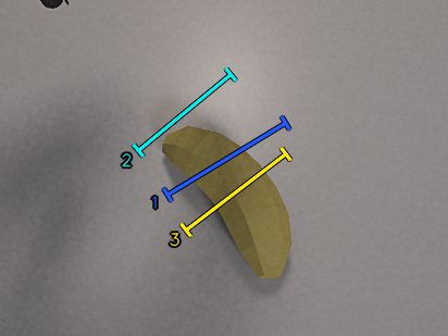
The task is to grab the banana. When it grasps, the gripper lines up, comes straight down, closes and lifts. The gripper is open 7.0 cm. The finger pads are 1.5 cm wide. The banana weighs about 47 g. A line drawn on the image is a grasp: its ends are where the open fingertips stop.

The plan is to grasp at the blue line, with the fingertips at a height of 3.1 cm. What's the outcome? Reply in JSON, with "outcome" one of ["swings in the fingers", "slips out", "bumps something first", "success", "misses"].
{"outcome": "misses"}
